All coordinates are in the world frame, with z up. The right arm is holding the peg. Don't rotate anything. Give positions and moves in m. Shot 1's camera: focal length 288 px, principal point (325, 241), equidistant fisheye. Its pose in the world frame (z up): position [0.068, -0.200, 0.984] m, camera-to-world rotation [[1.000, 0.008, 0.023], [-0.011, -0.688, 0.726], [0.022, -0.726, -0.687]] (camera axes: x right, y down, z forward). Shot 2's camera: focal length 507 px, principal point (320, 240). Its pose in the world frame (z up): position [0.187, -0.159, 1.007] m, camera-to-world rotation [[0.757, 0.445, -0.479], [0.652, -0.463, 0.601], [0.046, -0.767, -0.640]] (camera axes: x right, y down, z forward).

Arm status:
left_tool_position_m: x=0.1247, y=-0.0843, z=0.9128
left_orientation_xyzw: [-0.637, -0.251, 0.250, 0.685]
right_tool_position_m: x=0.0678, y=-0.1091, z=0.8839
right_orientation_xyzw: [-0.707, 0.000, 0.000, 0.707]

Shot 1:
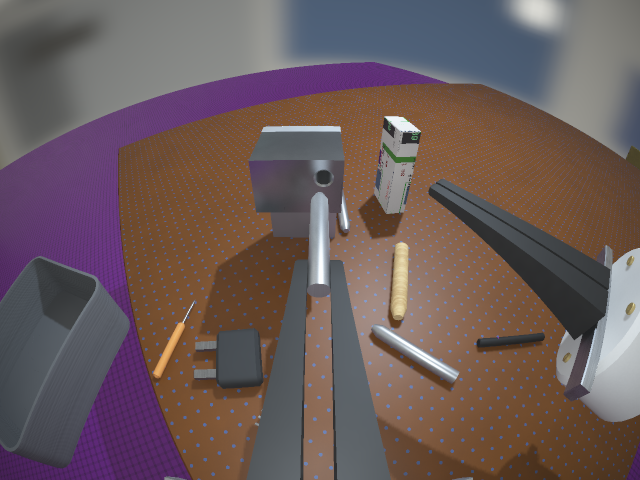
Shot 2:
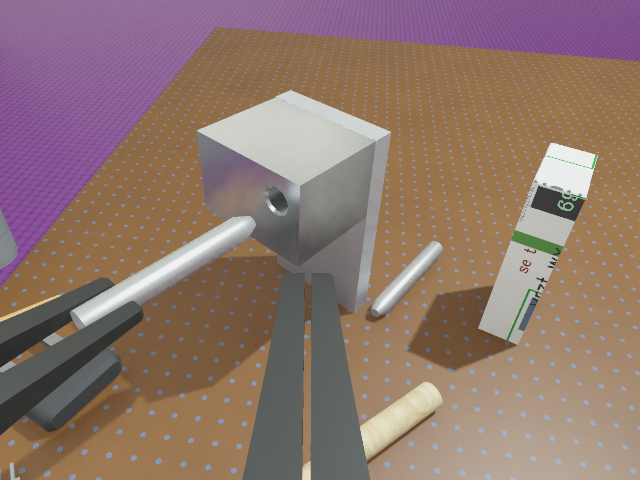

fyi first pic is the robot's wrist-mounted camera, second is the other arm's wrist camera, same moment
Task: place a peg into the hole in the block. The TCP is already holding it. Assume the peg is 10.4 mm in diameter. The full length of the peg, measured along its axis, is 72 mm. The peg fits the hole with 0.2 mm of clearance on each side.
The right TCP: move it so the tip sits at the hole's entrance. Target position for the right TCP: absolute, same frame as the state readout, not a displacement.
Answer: x=0.0704, y=-0.0977, z=0.8895
